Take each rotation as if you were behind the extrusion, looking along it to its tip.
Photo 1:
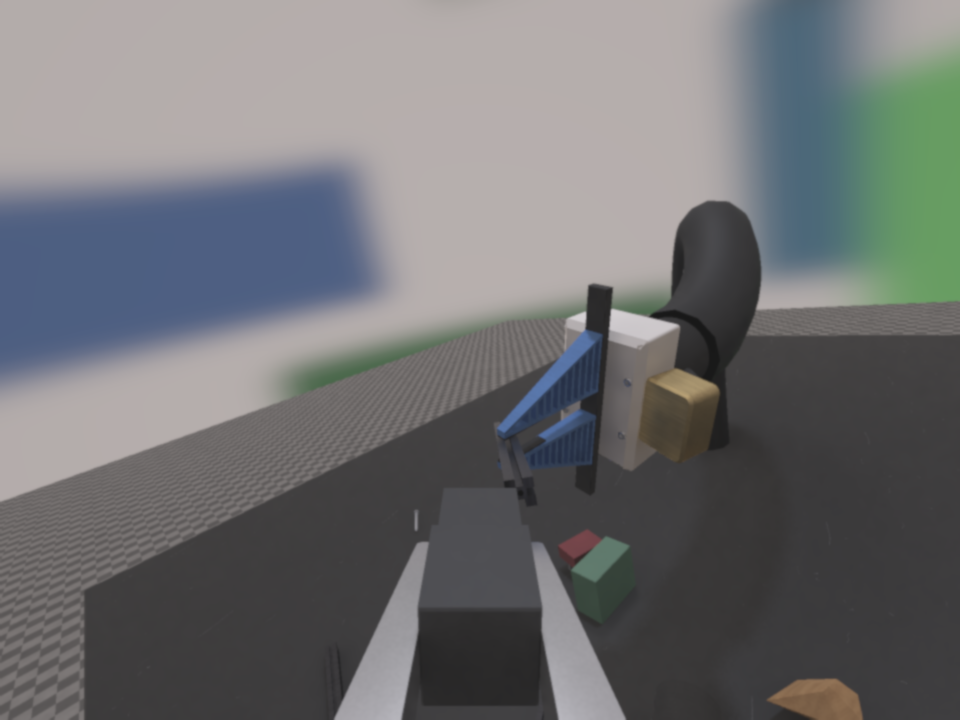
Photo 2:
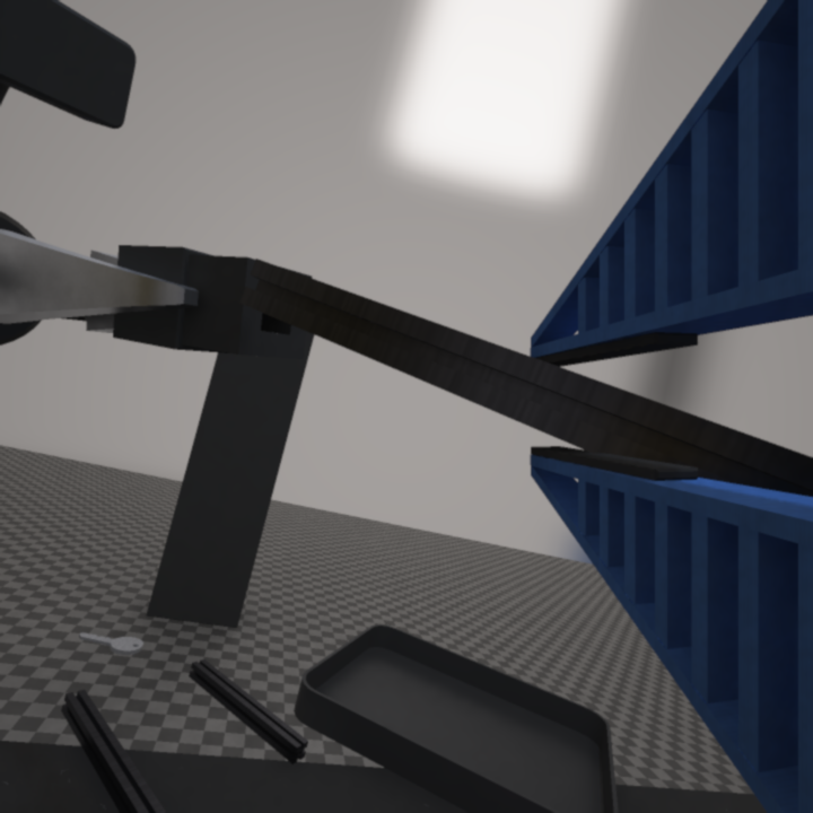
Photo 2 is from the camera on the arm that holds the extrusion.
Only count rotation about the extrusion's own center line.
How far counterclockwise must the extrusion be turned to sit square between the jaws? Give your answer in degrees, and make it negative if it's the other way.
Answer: +7
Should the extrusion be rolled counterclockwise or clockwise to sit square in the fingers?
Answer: Counterclockwise
